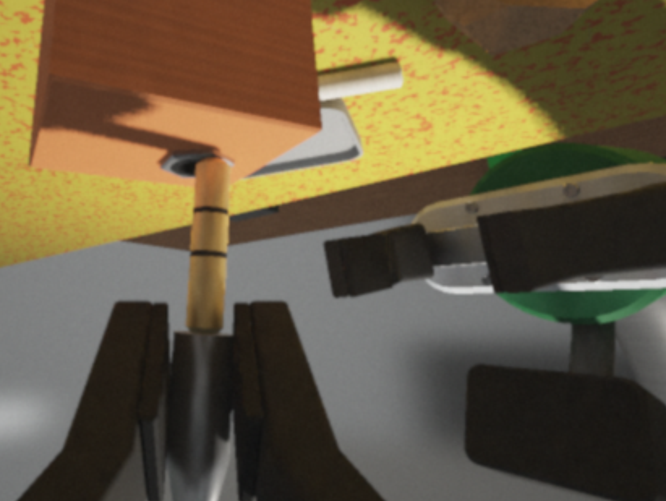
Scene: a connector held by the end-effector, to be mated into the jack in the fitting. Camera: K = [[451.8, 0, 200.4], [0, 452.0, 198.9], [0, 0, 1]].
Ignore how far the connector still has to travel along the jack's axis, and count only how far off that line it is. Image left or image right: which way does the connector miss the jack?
Image right

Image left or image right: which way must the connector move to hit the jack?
Image left

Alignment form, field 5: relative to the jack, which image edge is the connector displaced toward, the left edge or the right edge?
Right edge

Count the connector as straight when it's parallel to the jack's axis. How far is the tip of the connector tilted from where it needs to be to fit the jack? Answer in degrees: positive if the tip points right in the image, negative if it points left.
+4°

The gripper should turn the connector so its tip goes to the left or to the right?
So the tip goes to the left.

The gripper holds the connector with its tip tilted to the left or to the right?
The tip is tilted to the right.

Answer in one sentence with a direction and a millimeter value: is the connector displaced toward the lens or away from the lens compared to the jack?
It is displaced 4.2 mm toward the lens.

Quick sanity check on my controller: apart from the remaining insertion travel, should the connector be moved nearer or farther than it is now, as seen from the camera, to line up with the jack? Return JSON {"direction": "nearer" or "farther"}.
{"direction": "farther"}

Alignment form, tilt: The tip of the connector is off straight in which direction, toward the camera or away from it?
The tip is off straight by 3° toward the camera.

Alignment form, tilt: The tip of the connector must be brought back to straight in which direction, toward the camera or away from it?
The tip must be brought back 3° away from the camera.

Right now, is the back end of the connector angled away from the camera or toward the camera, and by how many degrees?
Away from the camera, 3 degrees
